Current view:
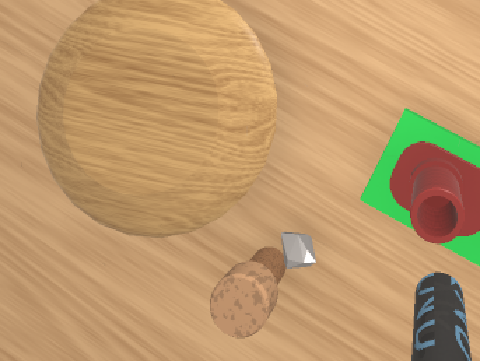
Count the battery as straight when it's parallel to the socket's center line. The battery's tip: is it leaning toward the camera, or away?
toward
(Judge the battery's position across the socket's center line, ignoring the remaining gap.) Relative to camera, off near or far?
Far
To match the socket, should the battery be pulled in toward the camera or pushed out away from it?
Pulled in
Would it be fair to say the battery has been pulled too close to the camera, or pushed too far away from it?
pushed
